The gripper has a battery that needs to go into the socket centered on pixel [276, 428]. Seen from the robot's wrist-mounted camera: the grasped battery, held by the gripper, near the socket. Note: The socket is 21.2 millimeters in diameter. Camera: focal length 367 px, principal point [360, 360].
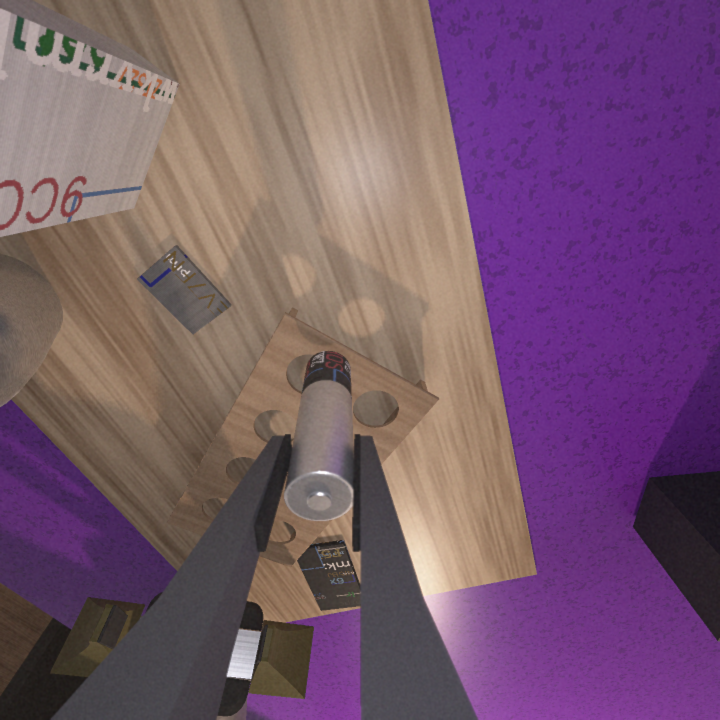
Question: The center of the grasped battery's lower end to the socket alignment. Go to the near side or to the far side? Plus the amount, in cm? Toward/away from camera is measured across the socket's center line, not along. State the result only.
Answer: 4.2 cm to the far side
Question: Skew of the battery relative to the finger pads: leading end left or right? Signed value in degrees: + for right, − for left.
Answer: -2
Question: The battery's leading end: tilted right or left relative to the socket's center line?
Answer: Left
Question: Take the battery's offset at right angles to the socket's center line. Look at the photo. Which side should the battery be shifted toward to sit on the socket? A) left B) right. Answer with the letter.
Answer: A
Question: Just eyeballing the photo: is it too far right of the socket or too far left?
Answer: It's too far right.
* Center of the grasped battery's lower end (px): [328, 370]
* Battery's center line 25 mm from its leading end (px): [326, 406]
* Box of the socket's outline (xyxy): [253, 410, 298, 445]
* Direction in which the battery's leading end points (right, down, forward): [-0.04, -0.48, 0.87]
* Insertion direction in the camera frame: [0.00, -0.48, 0.88]
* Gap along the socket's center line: 0.7 cm
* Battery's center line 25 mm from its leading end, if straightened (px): [323, 405]
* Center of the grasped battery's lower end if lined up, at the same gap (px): [272, 438]
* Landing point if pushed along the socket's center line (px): [329, 361]
